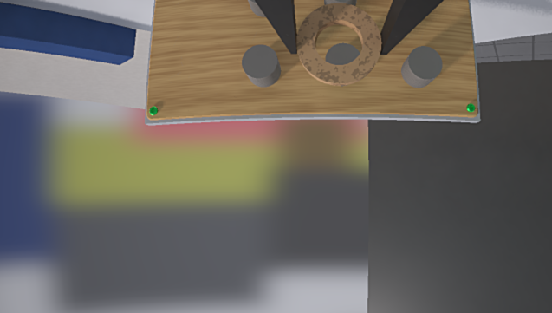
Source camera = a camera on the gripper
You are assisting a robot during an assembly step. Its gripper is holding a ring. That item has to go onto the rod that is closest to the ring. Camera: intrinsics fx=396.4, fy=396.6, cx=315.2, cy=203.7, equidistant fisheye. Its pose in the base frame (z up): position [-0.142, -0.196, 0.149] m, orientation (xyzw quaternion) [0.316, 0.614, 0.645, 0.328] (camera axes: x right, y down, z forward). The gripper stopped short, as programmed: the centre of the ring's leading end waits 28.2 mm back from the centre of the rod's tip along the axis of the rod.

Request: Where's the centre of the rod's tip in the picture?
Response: (343, 59)
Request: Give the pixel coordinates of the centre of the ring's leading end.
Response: (338, 46)
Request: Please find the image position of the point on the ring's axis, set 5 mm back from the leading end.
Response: (338, 43)
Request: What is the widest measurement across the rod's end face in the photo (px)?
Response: 37
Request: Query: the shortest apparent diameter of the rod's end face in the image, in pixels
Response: 34
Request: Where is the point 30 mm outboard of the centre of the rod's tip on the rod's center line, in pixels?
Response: (347, 40)
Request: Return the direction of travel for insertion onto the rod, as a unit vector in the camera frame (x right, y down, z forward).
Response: [0.01, -0.05, 1.00]
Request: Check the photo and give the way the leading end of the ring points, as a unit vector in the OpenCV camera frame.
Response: [0.04, -0.16, 0.99]
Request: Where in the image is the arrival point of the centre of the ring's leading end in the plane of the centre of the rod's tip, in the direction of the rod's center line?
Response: (336, 63)
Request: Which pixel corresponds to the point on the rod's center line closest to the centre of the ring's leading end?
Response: (346, 41)
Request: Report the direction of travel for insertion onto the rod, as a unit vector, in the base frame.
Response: [0.80, 0.59, 0.00]
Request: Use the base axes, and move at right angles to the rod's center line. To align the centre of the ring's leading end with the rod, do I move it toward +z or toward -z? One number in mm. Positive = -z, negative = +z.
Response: 2.4
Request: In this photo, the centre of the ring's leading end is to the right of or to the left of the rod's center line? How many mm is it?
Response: 3.4 mm left
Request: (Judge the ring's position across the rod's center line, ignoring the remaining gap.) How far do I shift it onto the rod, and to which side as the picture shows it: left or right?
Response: 3.4 mm to the right
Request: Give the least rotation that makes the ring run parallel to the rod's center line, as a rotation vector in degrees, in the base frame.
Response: [4, -5, -2]
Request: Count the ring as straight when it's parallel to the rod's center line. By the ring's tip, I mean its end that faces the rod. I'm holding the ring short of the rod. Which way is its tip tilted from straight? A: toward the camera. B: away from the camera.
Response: B
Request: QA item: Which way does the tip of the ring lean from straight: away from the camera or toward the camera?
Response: The tip leans 7° away from the camera.
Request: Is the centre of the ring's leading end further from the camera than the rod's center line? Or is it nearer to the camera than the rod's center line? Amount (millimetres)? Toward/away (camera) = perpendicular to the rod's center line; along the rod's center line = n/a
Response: 3.0 mm nearer
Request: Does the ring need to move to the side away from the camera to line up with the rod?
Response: Yes
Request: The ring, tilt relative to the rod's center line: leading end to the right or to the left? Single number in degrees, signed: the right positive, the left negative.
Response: 1
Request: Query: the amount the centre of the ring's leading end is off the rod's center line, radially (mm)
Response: 4.6
